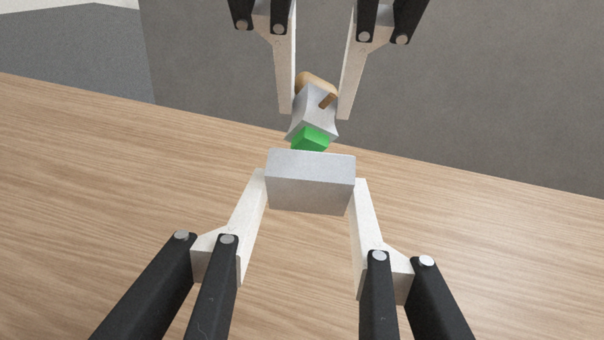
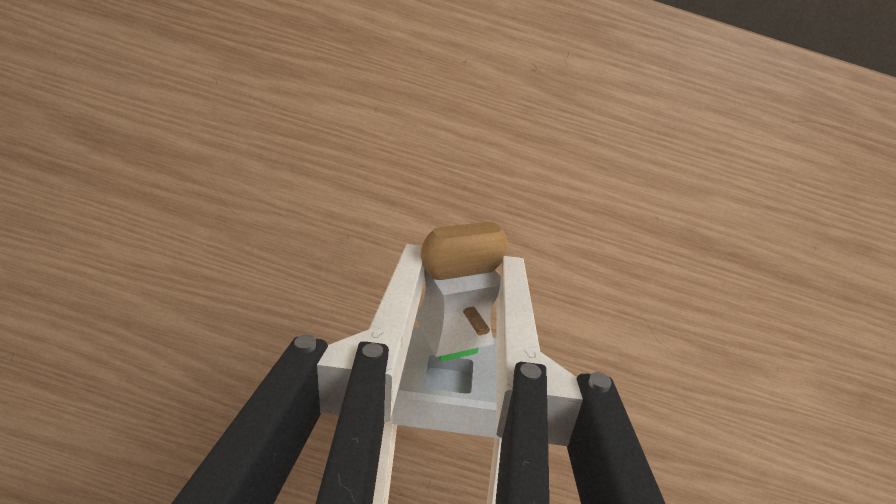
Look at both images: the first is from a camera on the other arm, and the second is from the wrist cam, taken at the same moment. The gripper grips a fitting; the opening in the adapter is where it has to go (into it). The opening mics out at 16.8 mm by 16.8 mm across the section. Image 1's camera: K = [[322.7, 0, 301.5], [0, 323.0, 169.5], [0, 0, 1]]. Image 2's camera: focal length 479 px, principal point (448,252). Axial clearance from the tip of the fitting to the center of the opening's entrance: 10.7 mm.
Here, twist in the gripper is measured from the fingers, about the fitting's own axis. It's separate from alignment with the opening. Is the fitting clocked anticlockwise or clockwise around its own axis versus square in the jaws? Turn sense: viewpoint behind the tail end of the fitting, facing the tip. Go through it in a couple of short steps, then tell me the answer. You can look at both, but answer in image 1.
Across its tip, its midline runs from (296,143) to (320,153)
Square in the fingers, that would run from (295,147) to (322,150)
So it's rolled about 28° anticlockwise
So: anticlockwise
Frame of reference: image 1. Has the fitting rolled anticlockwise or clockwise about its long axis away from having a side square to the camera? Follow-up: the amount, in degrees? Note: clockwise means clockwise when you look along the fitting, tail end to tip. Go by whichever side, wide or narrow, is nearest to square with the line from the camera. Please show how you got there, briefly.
Across its tip, its midline runs from (296,143) to (320,153)
Square to the camera, that would run from (295,147) to (322,150)
So it's rolled about 26° anticlockwise
So: anticlockwise, 26 deg
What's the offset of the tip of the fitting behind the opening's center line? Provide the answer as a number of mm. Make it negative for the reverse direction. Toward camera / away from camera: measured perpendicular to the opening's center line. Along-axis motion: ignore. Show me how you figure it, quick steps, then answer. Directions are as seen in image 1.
Image 1: tip at (308,148), opening at (308,163)
Image 2: tip at (451,344), opening at (449,373)
Let g be the gap along the axis, d the offset away from image 1's camera, and s the offset to the right in image 1
s ≈ -0.6 mm
In image 1 it looks 7.3 mm out along the axis: 0.86 g - 0.52 d = 7.3
In image 2 it looks 10.1 mm out along the axis: 0.7 g + 0.72 d + 0.01 s = 10.1
Solving: g = 10.7 mm, d = 3.6 mm
So: 3.6
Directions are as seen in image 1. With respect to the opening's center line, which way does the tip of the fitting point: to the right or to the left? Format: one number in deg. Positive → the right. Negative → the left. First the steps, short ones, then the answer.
Tip at (308,148)
30 mm back along its center line: (314,104)
If it were straight, that would be at (313,104)
The difference has a component of 1.0 px to the right
At about 1.79 px/mm, that's 1.0 / 1.79 = 0.6 mm
Its tail end leans asin(0.6 / 30) = 1° that way, so its tip points to the left
So: -1
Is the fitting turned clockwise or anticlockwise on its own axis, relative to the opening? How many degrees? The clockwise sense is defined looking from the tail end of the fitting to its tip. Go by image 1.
anticlockwise, 28 deg
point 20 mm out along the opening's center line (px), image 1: (311,130)
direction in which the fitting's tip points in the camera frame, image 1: [-0.12, 0.86, -0.50]
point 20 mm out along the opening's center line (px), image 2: (454,331)
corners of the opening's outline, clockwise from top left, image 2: (429,354), (473,359), (471,394), (423,388)
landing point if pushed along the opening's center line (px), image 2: (448,365)
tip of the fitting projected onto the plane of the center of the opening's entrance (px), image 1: (306,166)
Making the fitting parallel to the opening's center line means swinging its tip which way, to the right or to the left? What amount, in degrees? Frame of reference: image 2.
right, 1 deg
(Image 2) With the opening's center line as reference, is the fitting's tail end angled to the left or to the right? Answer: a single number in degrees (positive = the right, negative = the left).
1
